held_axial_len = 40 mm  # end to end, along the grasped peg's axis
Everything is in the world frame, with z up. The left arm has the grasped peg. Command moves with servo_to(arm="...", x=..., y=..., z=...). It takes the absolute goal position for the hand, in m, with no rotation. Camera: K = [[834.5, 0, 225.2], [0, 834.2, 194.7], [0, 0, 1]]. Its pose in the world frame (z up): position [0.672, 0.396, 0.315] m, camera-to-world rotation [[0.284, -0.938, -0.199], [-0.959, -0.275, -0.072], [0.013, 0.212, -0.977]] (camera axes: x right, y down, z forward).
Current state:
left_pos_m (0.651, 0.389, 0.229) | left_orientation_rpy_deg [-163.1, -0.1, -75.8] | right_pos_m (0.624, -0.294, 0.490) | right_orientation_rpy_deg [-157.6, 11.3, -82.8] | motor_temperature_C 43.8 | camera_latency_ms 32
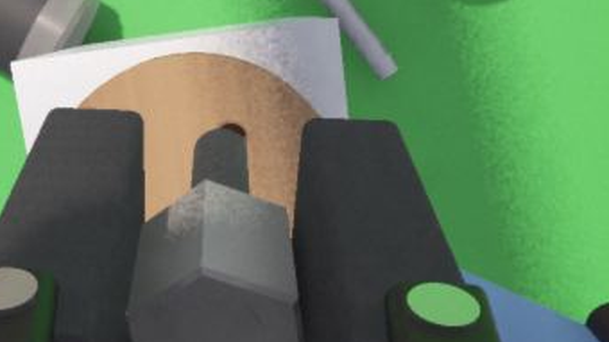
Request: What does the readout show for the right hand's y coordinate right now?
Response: -0.294 m
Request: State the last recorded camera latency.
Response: 32 ms
